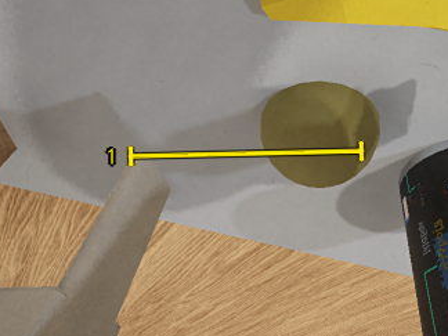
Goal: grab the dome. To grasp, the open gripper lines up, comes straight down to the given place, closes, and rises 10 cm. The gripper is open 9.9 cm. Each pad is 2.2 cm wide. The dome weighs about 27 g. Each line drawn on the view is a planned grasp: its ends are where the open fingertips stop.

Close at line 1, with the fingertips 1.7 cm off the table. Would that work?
No
